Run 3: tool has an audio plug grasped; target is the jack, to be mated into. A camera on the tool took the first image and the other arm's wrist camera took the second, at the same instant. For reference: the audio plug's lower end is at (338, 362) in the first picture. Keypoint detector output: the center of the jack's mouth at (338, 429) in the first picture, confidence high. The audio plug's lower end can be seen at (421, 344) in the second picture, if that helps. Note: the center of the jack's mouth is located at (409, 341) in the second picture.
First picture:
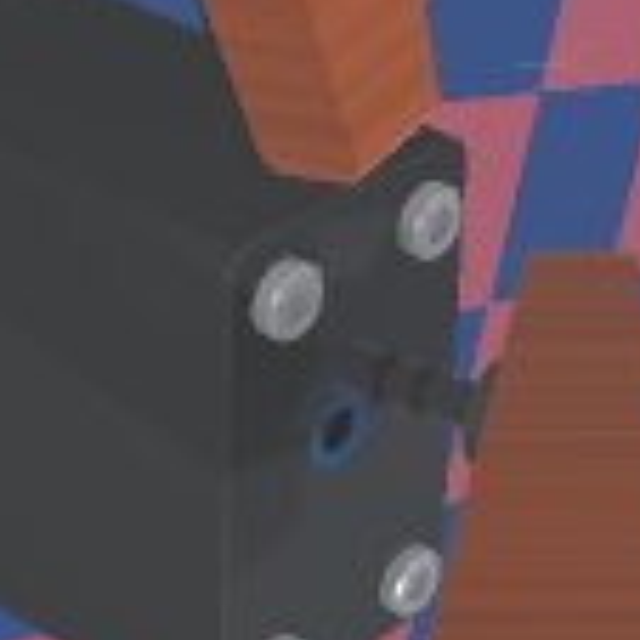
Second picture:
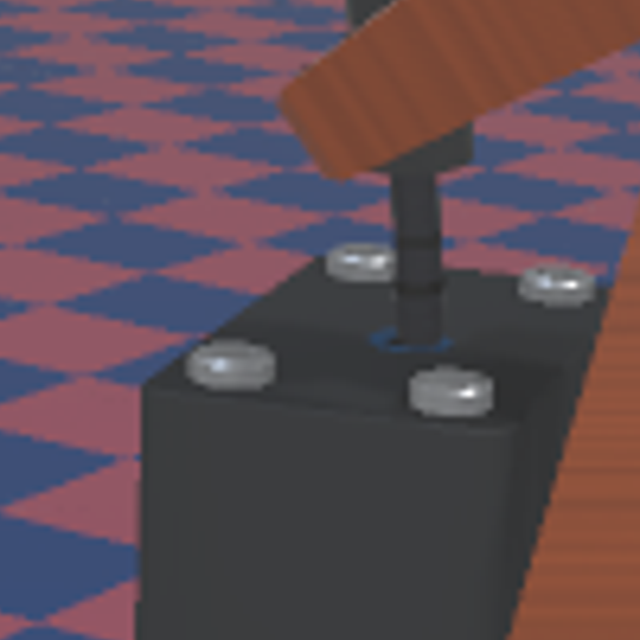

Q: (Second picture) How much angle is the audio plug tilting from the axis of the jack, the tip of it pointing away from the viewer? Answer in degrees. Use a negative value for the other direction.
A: +5
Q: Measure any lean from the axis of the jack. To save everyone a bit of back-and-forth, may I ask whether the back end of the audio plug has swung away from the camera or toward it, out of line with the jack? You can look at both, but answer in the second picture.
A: Toward
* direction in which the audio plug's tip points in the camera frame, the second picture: [0.00, 0.94, 0.35]
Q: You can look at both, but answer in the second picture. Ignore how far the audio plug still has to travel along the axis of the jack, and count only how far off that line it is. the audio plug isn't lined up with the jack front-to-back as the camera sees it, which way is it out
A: forward, toward the camera
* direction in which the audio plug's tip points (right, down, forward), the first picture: [-0.84, -0.25, 0.48]
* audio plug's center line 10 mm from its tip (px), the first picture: (449, 398)
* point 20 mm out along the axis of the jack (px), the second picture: (422, 80)
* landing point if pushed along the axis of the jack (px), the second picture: (419, 373)
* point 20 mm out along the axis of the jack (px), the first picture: (547, 533)
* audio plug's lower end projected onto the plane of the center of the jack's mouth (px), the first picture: (315, 351)
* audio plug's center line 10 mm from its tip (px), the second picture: (416, 212)
